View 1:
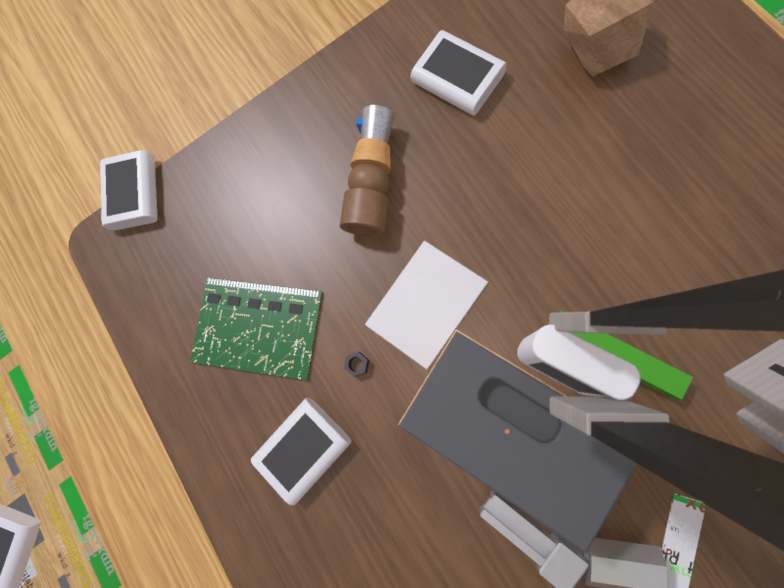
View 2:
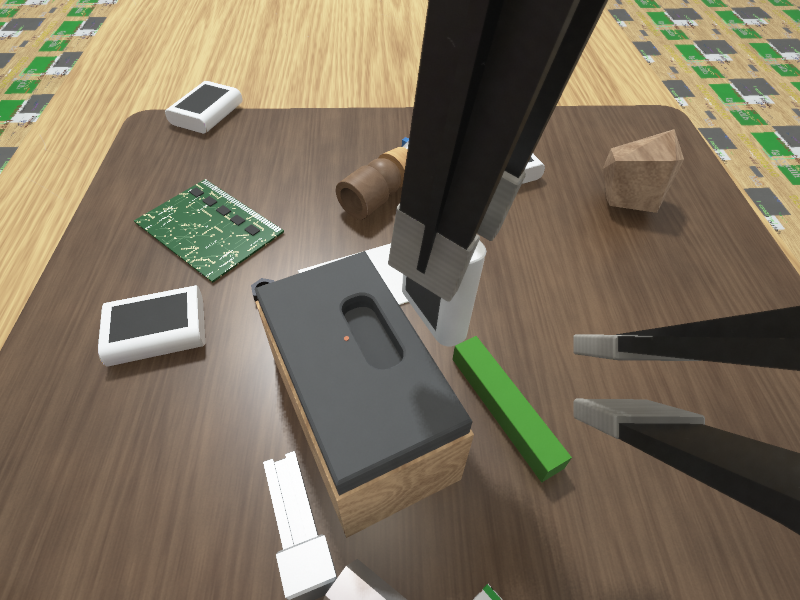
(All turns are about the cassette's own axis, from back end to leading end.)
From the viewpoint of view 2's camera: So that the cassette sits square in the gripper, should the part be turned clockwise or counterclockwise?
counterclockwise

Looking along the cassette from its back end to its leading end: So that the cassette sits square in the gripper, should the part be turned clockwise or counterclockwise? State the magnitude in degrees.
counterclockwise, 27.8 degrees

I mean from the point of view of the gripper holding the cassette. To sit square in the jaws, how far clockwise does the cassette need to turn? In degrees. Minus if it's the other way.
-27.8
